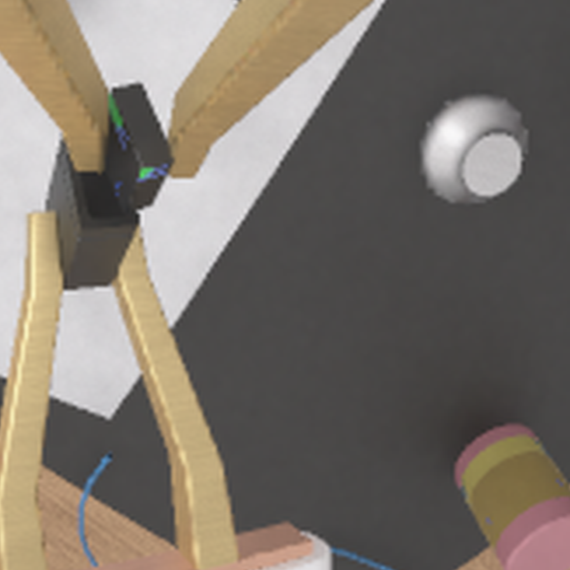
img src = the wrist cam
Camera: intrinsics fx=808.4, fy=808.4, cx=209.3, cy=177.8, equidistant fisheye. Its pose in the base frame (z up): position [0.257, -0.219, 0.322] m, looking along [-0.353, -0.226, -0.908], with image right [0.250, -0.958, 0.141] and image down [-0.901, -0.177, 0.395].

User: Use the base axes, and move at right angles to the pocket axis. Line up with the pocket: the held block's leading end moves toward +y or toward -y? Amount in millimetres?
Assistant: +y, 6 mm
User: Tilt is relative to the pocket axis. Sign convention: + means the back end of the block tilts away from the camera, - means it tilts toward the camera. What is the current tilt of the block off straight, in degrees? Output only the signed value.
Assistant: -5
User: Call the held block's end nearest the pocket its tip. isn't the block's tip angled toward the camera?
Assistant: no
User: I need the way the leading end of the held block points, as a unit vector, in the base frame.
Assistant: [-0.77, -0.01, -0.63]
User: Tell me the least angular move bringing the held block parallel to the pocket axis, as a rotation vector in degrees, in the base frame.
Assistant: [0, 5, -1]
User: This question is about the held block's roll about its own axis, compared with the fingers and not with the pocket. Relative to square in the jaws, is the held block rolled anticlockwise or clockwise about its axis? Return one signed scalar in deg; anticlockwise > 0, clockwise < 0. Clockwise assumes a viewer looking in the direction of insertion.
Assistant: 25
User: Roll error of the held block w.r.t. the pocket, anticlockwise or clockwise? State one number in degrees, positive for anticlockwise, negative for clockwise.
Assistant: 10
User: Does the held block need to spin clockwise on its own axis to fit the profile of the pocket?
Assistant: yes
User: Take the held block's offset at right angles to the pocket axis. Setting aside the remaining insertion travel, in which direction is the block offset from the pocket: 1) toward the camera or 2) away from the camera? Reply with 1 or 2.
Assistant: 2
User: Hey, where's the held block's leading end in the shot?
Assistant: (123, 172)
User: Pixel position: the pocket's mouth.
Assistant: (100, 176)
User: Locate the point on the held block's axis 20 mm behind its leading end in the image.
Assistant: (138, 133)
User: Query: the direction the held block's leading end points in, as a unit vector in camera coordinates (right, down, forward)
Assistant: [-0.27, 0.45, 0.85]
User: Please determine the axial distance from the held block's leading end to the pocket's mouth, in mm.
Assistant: 1 mm
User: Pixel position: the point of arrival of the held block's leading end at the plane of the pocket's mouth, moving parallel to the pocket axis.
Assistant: (122, 174)
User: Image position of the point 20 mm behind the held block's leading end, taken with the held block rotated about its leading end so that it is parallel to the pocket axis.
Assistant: (140, 128)
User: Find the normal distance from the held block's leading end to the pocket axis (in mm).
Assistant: 6 mm
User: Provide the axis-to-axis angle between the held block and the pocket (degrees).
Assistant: 5 degrees
